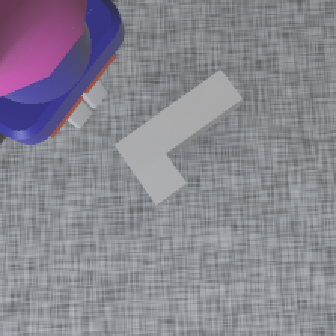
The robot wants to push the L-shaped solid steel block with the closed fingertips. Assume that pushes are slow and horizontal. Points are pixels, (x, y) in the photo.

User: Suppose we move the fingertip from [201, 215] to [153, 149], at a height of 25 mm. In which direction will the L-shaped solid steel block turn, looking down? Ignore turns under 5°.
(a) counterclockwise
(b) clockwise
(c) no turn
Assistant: b
